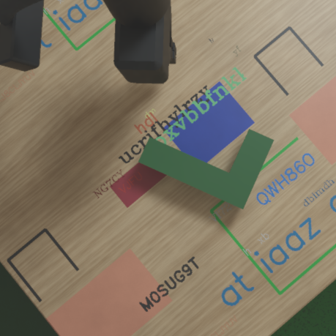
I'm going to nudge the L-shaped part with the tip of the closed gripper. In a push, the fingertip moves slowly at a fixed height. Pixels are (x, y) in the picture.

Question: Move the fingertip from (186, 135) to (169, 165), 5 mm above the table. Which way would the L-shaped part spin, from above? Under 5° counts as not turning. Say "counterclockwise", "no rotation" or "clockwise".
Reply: counterclockwise
